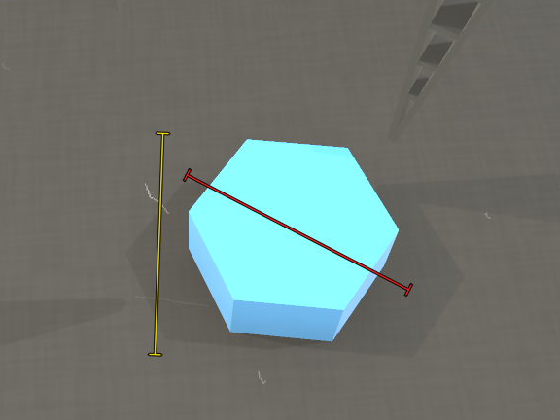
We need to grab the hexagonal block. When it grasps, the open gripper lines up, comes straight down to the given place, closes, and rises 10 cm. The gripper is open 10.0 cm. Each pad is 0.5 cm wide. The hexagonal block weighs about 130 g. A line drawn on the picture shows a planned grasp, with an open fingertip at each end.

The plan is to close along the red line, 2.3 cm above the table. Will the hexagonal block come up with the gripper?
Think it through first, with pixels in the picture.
Open fingertips: (187, 175) and (408, 289)
Way in: clear.
The fingers overlap it by 1.0 cm from their tips.
Width at the pads: 7.1 cm
Once gripped, the pads press on it about 5° from head-on.
Weight: about 130 g
Center of mass: (289, 239), 0.2 cm horizontally from the middle of where it's gripped
The pads can hold that.
Answer: Yes
